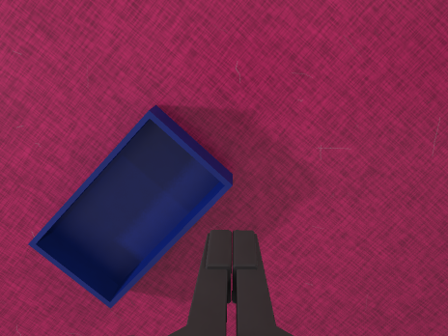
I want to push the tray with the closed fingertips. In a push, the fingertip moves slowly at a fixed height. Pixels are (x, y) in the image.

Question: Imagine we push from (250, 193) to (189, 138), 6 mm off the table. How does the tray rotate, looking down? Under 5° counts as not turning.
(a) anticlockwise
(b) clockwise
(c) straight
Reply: a
